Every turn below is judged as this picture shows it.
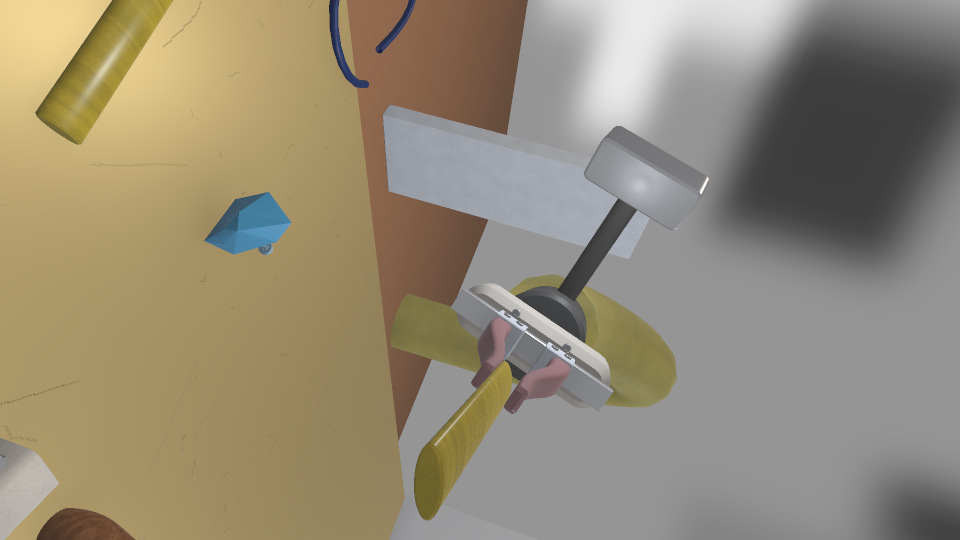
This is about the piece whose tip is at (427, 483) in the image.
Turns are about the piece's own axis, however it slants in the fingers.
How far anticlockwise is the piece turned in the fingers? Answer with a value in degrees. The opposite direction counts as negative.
30
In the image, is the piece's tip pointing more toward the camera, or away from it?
toward
